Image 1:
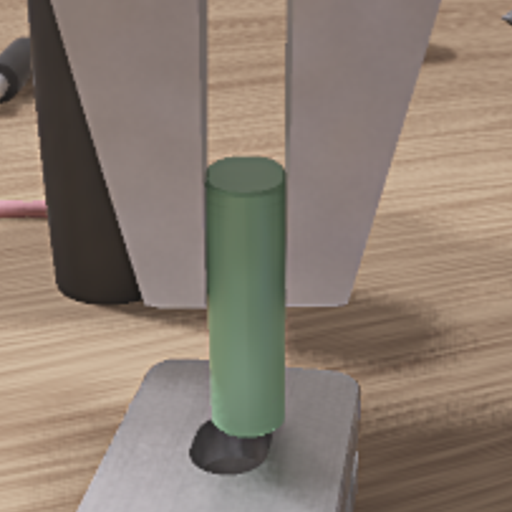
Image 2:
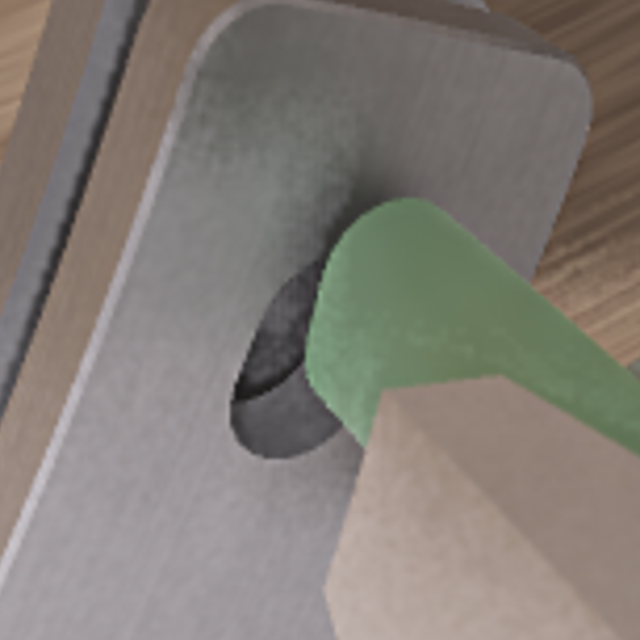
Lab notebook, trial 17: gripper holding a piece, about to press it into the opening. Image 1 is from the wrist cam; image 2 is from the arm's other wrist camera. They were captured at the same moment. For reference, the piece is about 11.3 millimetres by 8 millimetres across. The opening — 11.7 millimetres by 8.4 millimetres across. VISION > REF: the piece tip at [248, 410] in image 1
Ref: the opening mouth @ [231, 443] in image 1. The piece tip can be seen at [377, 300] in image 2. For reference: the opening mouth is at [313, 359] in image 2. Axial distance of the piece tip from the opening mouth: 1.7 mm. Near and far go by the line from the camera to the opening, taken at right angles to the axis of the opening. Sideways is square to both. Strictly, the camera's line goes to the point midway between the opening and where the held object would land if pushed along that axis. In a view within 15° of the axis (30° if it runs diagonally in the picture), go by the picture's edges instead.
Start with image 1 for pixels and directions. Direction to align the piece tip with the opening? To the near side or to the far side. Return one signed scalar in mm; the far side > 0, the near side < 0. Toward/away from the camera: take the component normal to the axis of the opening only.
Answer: -4

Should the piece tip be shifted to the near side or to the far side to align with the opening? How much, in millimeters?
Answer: 4 mm to the near side

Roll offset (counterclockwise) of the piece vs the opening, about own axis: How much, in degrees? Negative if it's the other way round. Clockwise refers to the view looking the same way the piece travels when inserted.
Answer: 10.4

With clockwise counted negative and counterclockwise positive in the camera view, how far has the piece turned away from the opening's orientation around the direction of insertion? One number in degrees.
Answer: +10.4°

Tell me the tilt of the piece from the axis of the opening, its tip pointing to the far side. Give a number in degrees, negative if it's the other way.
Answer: -0.1

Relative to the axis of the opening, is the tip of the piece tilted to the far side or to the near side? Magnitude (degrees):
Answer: 0.1 degrees to the near side
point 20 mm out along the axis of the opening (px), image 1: [228, 276]
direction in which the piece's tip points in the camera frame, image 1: [-0.02, 0.88, 0.47]
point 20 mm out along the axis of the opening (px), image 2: [515, 587]
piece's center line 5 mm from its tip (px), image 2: [427, 349]
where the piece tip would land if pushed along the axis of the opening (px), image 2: [361, 285]
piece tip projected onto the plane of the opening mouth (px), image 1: [248, 423]
